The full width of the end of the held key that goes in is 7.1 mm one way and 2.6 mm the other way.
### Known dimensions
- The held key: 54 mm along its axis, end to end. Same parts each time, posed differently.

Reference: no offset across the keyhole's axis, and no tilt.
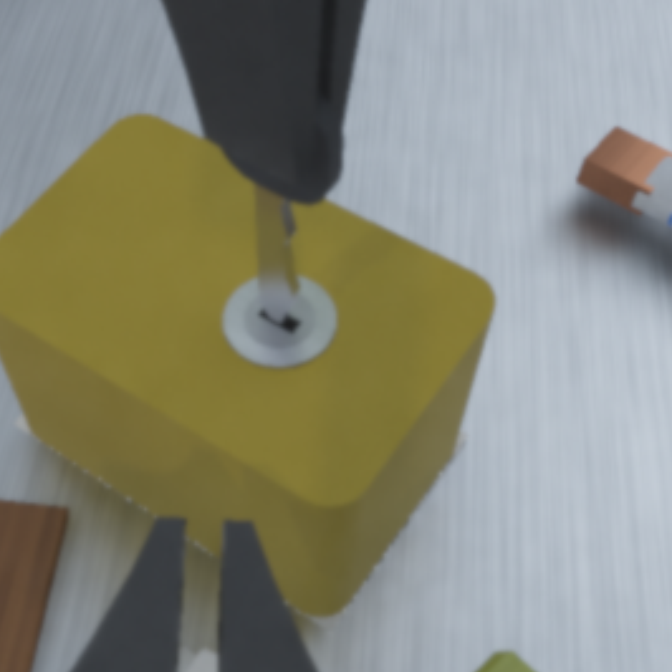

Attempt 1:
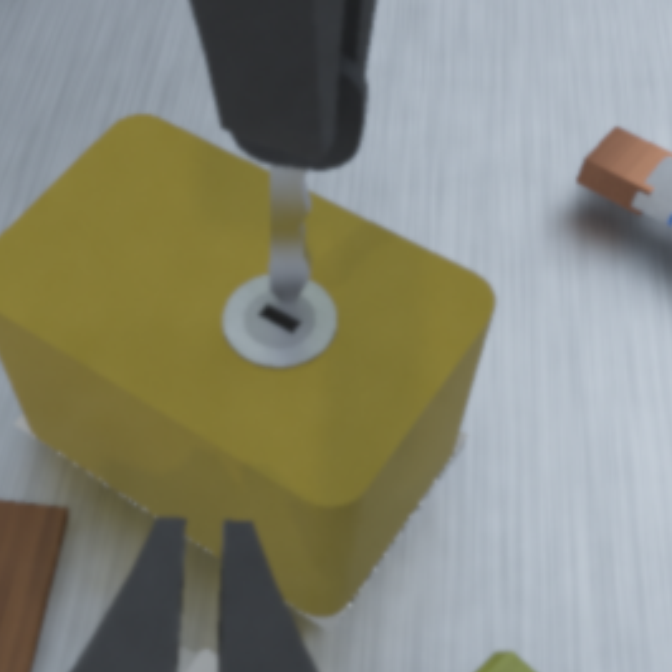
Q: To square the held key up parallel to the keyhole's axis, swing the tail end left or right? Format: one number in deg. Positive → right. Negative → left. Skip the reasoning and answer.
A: -1

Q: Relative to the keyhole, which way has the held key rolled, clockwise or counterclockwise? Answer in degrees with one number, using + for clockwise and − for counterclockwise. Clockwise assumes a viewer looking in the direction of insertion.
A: -23

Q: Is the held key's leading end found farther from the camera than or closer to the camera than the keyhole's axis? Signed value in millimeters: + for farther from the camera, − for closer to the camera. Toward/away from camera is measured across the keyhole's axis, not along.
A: 4.2

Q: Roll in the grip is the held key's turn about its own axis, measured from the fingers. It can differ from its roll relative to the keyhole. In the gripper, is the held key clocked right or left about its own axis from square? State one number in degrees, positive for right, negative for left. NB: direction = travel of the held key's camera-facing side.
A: 14

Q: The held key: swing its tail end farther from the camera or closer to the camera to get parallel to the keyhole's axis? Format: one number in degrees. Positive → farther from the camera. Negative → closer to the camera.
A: -2

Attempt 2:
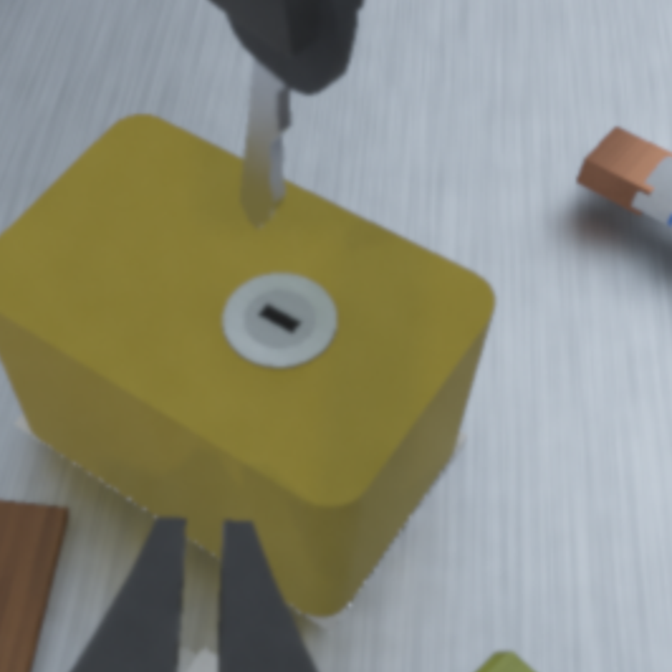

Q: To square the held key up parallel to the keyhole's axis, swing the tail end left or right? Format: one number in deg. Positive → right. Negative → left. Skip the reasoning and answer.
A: -6

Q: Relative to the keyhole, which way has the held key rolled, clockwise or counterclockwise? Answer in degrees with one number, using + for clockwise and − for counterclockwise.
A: 12

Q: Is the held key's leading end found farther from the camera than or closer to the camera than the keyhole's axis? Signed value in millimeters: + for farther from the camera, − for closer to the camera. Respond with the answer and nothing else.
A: 2.3

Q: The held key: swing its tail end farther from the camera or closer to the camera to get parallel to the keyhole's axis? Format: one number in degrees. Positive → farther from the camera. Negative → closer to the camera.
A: 4

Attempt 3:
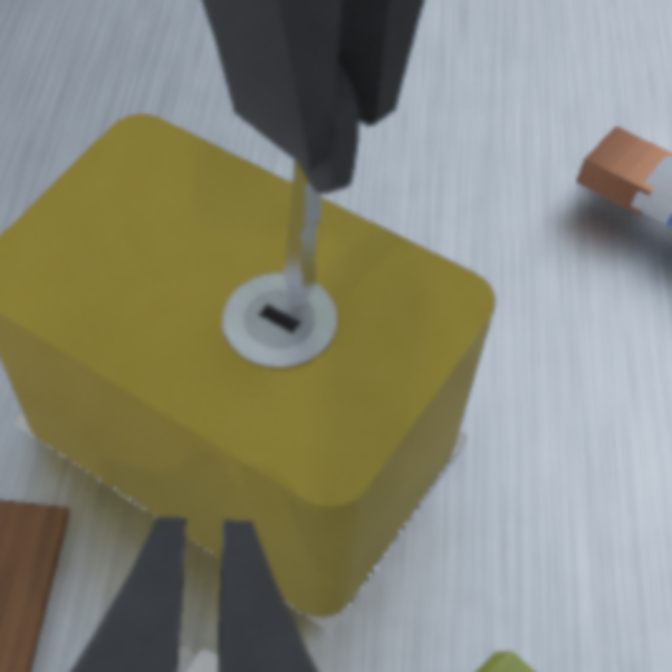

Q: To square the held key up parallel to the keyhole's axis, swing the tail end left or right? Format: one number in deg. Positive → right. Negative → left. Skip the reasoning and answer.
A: -3

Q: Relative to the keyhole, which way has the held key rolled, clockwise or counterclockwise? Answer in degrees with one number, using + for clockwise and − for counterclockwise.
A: 33

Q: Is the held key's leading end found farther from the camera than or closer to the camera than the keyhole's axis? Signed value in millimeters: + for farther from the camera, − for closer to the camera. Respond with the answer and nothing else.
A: 2.8

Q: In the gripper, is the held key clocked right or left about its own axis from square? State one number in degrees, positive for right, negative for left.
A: -20

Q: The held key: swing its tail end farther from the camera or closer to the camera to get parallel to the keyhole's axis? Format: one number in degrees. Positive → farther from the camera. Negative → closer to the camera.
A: -1

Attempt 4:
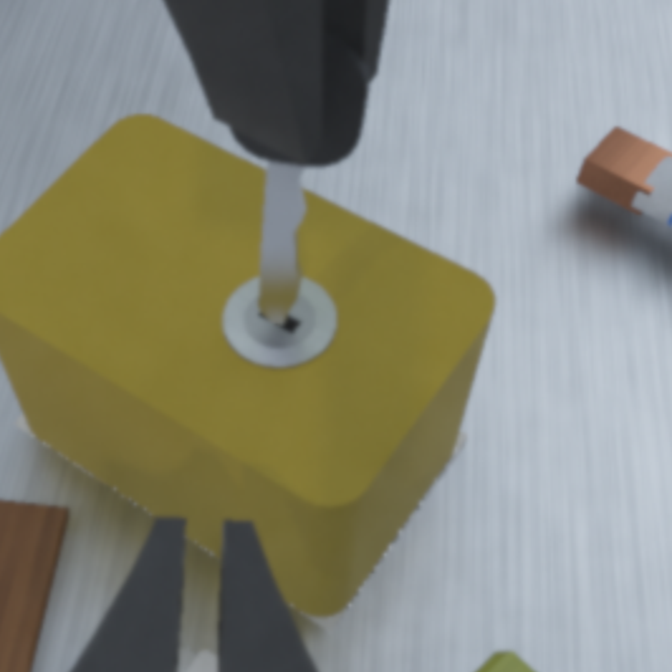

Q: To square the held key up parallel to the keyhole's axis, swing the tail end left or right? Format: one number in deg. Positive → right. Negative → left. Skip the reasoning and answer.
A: -4

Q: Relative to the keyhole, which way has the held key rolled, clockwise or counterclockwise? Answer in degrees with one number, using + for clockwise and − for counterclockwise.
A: -24

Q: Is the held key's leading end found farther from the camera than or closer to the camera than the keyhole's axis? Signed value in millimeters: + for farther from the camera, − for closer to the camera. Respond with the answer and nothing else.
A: -2.0

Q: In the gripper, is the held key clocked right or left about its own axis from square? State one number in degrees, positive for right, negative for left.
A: 24

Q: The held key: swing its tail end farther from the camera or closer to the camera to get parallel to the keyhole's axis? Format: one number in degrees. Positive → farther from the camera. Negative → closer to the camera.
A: -10

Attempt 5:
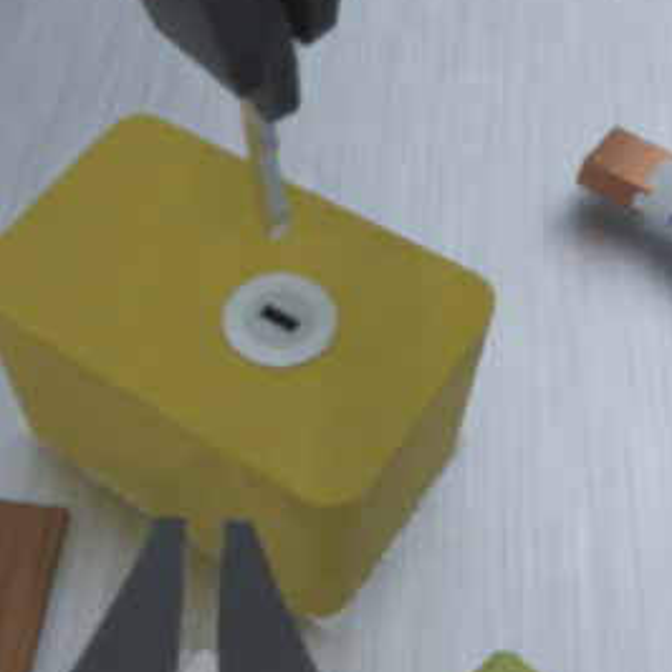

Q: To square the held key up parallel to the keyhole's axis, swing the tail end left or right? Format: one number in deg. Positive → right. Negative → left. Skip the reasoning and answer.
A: 4

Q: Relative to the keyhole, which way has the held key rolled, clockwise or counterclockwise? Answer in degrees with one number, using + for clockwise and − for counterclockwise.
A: 28

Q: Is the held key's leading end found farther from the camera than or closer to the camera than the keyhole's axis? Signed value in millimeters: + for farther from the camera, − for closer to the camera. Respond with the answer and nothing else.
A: -1.3

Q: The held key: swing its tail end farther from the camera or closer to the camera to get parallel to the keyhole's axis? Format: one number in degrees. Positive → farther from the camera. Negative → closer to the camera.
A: 7

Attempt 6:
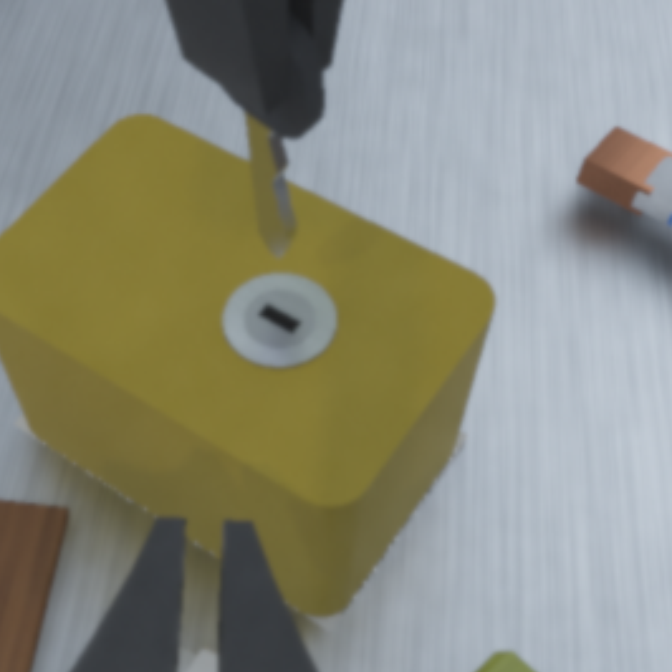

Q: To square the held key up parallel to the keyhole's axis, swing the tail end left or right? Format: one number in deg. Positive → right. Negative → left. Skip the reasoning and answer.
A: 3

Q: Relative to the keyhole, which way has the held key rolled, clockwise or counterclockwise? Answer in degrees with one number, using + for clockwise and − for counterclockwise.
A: 10

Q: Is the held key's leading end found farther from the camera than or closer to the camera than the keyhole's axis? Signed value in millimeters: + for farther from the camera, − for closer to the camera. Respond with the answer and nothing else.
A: 6.1

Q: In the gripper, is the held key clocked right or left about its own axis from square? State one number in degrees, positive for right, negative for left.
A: 0

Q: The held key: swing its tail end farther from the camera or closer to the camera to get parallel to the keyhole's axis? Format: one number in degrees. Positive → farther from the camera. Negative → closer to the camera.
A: 4

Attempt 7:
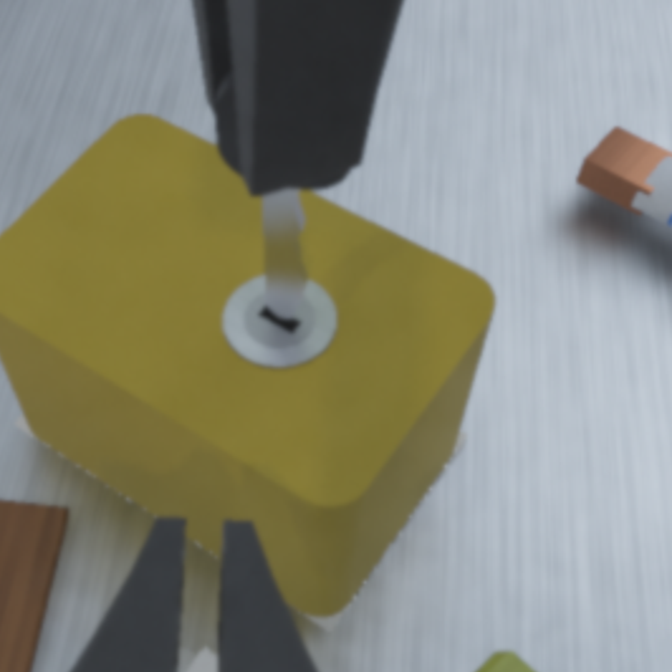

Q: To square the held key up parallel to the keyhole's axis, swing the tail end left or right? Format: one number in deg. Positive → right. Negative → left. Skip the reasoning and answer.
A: 0

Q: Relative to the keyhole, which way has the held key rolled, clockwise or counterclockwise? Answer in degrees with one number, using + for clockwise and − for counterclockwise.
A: -22

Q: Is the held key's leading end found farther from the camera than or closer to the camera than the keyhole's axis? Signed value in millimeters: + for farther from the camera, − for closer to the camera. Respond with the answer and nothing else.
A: -0.3

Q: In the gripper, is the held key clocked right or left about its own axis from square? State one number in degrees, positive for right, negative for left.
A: -32

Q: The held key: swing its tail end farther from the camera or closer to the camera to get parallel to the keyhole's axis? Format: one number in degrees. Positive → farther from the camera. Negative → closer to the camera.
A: 0
